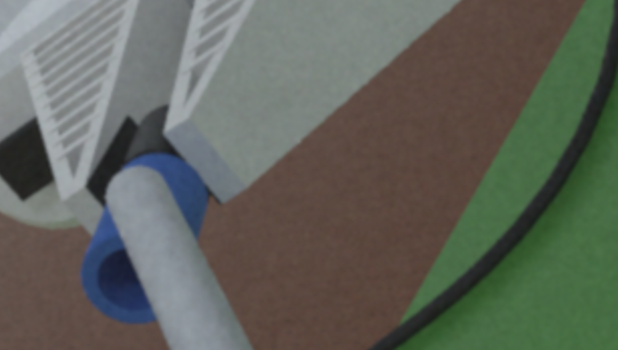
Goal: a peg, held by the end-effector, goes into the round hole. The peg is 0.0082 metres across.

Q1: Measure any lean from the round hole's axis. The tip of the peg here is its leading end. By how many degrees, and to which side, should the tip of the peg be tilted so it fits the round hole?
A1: 20.3° to the right
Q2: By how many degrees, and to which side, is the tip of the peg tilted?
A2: 20.3° to the left
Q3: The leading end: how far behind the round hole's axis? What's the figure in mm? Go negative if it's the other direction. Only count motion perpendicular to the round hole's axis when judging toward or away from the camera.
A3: -13
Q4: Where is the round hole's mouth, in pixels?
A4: (132, 279)
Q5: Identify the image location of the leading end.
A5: (136, 194)
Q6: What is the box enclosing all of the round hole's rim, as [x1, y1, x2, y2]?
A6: [97, 248, 166, 310]
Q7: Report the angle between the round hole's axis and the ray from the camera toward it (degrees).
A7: 29.3°
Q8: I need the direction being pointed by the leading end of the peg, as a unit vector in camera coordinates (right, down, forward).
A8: [-0.26, -0.45, 0.85]
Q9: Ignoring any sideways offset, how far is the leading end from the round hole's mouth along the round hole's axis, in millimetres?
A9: 2 mm
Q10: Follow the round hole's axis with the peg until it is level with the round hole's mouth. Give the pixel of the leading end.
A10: (138, 189)
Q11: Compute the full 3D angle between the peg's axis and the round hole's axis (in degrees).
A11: 21.0°
